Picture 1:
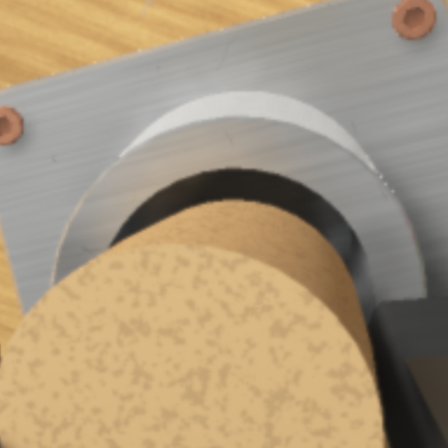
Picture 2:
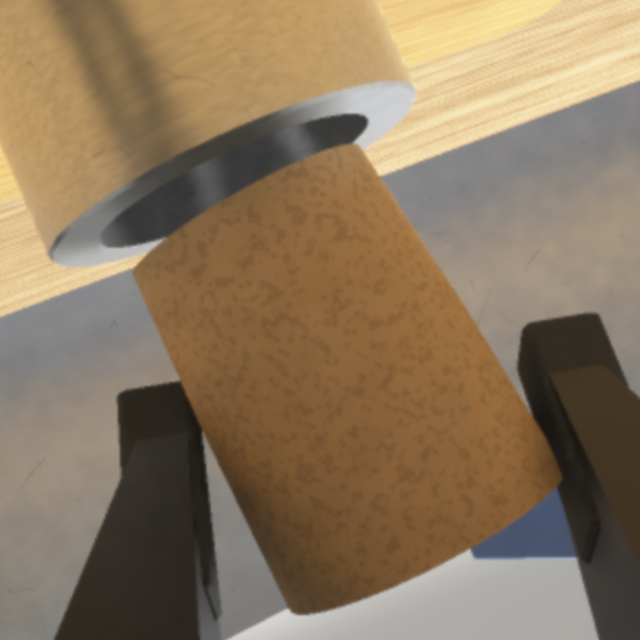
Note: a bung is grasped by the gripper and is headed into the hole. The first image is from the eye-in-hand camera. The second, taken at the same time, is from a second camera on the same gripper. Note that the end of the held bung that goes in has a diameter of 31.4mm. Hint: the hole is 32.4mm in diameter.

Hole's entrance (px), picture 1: [232, 306]
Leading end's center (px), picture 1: [232, 323]
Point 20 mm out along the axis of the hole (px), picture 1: [227, 351]
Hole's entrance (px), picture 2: [233, 185]
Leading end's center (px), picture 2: [245, 213]
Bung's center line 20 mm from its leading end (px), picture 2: [333, 373]
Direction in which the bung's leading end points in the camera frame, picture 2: [-0.48, -0.88, 0.01]
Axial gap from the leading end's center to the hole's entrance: 3.7 mm
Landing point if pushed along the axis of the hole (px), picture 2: [232, 183]
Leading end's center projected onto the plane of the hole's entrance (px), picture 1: [233, 315]
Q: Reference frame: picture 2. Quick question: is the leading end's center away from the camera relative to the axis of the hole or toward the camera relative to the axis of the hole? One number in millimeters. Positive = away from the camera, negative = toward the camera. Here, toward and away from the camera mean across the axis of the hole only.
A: -1.1
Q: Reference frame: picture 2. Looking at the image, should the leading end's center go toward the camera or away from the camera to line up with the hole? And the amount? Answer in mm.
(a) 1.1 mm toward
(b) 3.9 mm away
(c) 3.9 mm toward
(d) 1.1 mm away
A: d
